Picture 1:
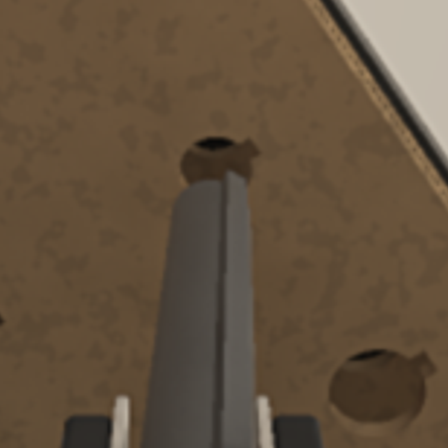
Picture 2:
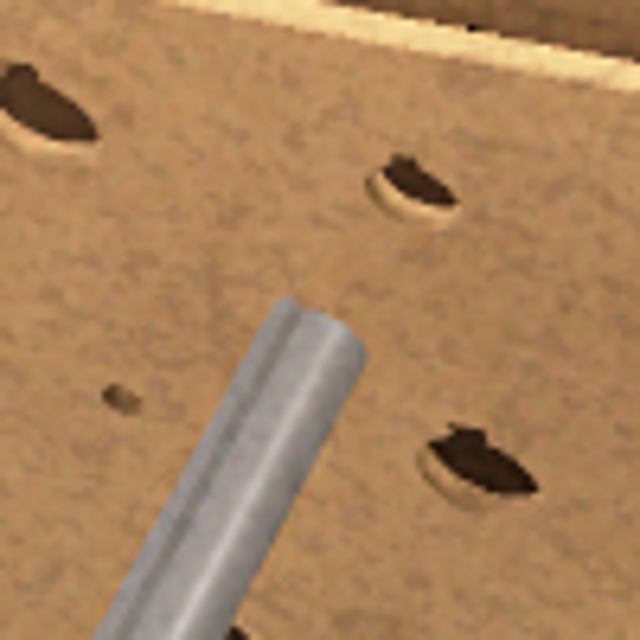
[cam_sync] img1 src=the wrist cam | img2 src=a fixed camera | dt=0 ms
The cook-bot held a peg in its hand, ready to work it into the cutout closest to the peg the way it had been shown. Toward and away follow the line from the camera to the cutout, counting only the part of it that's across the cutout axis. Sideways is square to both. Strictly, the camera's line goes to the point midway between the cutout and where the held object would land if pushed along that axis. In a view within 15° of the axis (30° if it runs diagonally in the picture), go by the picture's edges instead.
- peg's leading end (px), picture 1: (210, 217)
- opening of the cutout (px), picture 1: (215, 170)
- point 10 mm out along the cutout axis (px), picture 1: (217, 206)
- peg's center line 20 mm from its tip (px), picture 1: (205, 312)
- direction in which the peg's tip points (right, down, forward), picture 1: [0.04, -0.21, 0.98]
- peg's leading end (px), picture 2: (321, 341)
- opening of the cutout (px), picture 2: (412, 198)
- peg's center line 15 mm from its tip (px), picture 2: (244, 488)
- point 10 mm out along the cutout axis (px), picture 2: (367, 290)
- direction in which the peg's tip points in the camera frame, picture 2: [0.31, -0.71, 0.63]
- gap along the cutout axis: 15.9 mm
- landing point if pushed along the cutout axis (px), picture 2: (395, 194)
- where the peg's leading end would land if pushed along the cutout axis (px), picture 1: (208, 159)
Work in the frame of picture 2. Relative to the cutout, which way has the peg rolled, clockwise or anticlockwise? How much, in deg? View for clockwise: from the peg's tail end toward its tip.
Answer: 25.6° anticlockwise
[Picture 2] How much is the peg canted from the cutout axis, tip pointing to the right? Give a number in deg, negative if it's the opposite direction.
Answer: 1.0
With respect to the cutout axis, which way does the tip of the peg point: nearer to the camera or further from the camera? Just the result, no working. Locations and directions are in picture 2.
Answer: nearer
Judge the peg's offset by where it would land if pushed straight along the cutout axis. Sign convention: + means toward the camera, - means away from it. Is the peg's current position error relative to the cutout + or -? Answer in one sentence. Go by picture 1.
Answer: The error is +.
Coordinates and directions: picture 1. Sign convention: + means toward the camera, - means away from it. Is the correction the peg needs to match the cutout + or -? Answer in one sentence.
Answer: The correction is -.
